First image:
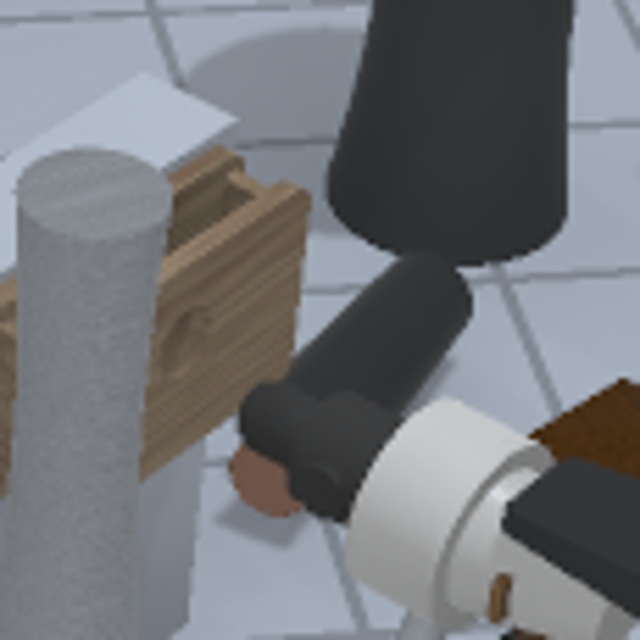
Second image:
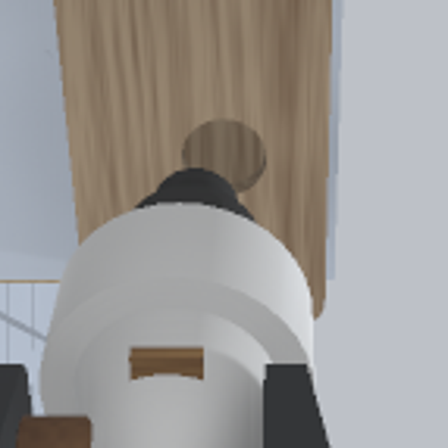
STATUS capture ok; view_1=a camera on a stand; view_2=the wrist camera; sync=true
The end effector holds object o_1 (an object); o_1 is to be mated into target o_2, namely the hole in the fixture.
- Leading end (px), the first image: [254, 407]
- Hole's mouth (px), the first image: [185, 342]
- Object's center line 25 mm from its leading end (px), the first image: [388, 481]
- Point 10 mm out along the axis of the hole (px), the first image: [237, 371]
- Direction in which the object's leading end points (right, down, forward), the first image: [-0.75, -0.47, 0.46]
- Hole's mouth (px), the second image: [224, 157]
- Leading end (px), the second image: [196, 197]
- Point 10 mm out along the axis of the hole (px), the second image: [221, 191]
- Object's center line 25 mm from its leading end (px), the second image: [186, 298]
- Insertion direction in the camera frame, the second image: [0.02, -0.62, 0.79]
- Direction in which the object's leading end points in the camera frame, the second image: [0.02, -0.62, 0.79]
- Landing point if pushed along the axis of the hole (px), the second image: [201, 146]
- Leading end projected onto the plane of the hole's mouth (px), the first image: [176, 364]
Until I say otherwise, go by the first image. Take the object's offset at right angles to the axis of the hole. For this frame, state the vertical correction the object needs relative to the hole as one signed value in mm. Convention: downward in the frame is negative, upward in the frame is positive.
+3.5 mm
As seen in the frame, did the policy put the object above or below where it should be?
Below
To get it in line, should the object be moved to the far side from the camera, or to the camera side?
To the camera side, 0.8 mm.
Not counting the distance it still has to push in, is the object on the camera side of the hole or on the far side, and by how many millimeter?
On the far side, 0.8 mm.
